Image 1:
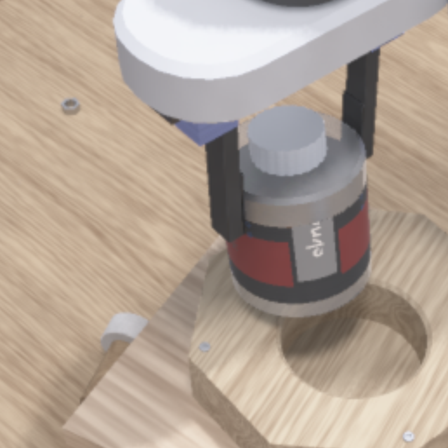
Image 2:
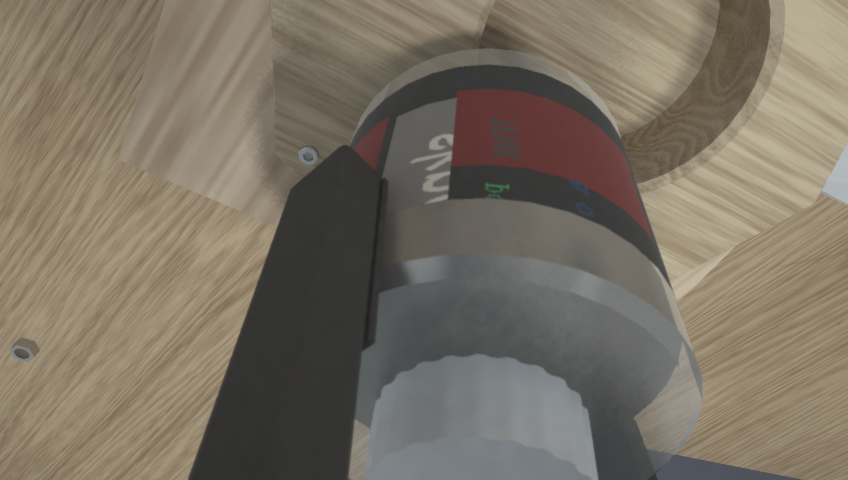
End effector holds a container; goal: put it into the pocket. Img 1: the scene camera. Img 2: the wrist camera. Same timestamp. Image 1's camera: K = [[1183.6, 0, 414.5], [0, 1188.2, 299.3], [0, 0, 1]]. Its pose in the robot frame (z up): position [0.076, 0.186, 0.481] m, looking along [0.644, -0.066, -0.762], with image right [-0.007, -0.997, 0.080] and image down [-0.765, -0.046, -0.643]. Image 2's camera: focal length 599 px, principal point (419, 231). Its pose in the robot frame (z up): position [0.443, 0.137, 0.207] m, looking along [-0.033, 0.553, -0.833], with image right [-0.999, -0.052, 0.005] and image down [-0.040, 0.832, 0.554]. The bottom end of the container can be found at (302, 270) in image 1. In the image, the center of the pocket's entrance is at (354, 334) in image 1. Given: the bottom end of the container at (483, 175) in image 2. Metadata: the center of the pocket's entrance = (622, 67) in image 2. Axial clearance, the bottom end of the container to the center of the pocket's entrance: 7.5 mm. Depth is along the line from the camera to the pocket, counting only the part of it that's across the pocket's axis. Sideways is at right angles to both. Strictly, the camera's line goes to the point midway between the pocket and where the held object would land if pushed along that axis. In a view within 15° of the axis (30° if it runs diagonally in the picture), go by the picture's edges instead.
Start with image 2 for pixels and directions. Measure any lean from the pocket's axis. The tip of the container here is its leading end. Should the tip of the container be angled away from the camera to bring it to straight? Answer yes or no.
yes

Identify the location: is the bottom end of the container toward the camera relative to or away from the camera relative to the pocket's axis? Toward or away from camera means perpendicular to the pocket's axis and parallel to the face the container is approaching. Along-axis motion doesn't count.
Away

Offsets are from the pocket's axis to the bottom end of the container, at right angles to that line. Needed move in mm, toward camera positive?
5.0 mm
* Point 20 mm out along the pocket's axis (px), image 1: (356, 305)
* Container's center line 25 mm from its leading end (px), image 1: (297, 227)
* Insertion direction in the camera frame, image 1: [-0.08, 0.64, 0.76]
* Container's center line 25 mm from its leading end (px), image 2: (482, 244)
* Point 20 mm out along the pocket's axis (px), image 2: (652, 101)
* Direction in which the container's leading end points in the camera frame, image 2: [0.09, -0.62, 0.78]
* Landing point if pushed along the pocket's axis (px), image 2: (480, 160)
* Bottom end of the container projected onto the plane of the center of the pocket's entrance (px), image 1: (302, 281)

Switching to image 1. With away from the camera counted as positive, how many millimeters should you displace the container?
-29.2 mm
